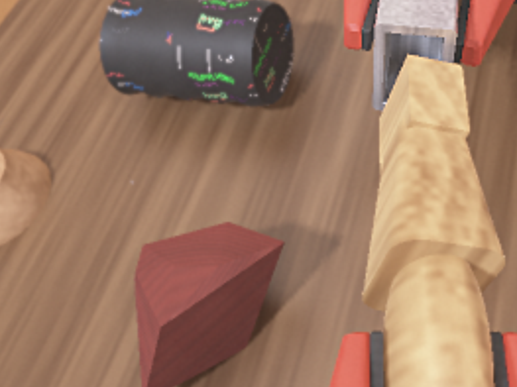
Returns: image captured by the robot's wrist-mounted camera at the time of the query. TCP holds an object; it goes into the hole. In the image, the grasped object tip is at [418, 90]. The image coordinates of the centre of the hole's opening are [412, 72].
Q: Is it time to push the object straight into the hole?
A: Not yet. Tilt the object's rear end 6 degrees to the left and 2 degrees toward the viewer, pivoting on its tip. Roll it 15 degrees anticlockwise, as seen from its rear end. Shift the object 1.5 mm to the left and 1.3 mm toward the viewer. Then slide it straight in.
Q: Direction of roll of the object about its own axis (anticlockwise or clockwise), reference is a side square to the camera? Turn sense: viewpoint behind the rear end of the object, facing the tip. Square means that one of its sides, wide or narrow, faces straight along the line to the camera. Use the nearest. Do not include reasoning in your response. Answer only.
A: clockwise
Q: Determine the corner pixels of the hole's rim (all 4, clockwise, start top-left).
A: [386, 33], [444, 38], [436, 108], [383, 103]
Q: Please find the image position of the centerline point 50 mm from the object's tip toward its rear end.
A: [436, 367]
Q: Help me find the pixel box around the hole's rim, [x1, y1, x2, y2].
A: [383, 33, 444, 108]
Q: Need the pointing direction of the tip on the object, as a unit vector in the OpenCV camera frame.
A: [0.00, -0.73, 0.68]
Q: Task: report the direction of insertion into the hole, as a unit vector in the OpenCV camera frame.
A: [0.11, -0.70, 0.70]
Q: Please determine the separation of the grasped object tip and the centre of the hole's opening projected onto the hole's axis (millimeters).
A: 3.3 mm
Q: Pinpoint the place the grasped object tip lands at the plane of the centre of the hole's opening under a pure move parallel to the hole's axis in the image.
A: [420, 78]
